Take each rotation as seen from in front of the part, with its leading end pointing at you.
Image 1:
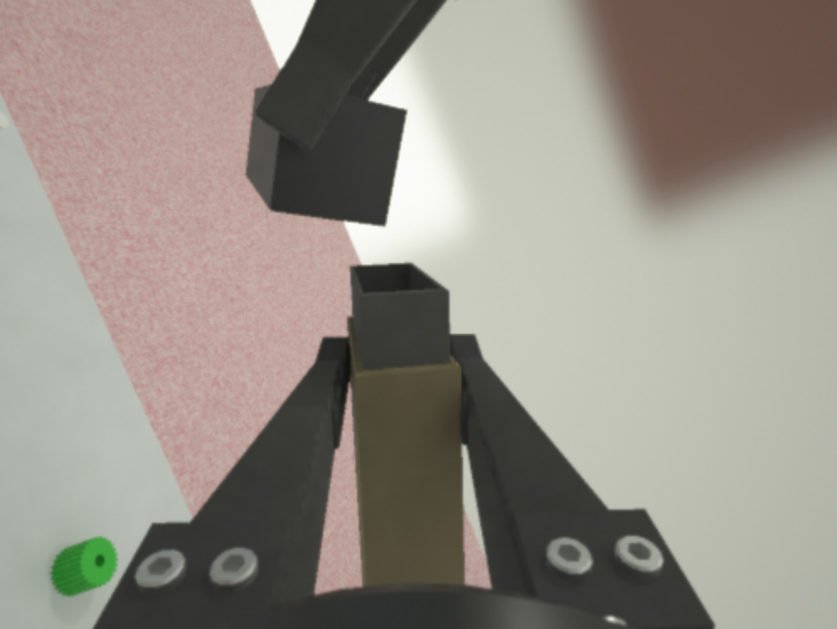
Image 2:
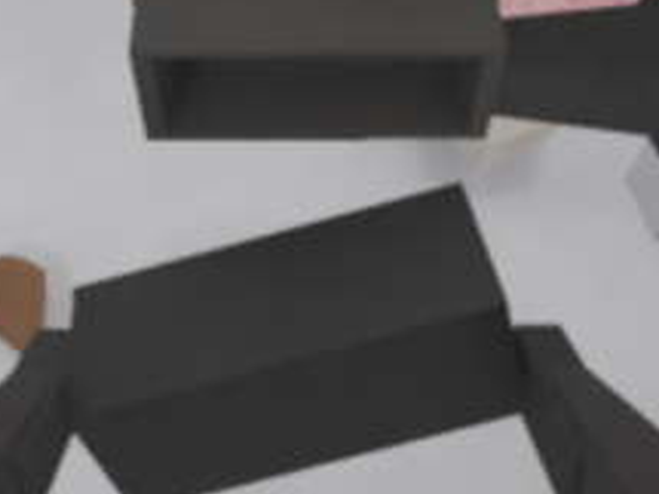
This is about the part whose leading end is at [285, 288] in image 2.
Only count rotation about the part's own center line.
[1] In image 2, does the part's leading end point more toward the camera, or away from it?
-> away
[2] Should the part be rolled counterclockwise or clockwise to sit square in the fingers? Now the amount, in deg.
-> counterclockwise, 14°
